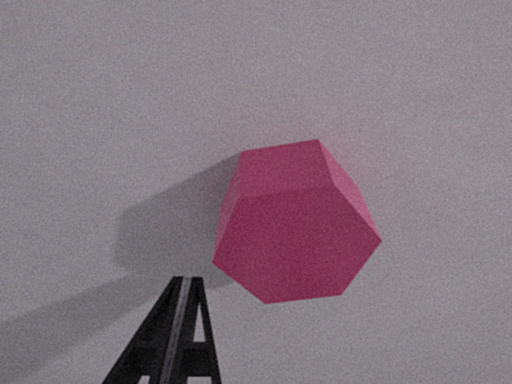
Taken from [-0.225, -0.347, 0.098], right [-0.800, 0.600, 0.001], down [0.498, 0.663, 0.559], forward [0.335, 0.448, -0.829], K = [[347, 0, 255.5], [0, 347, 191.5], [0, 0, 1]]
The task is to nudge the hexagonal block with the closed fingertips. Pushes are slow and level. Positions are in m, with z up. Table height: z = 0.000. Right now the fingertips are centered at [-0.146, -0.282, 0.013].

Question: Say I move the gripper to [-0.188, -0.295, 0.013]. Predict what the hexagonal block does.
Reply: It slides, and turns clockwise by about 35° (seen from above).

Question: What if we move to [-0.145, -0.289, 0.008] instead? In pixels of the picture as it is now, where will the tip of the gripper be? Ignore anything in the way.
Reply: [176, 267]

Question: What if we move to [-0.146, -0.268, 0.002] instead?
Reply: [217, 284]
